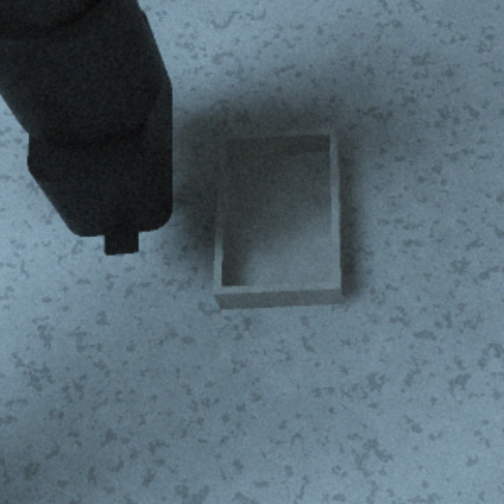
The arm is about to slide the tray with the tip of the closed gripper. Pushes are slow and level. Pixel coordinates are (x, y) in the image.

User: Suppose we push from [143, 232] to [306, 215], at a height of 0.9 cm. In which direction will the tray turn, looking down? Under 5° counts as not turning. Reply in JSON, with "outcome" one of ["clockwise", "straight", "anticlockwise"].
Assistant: {"outcome": "straight"}
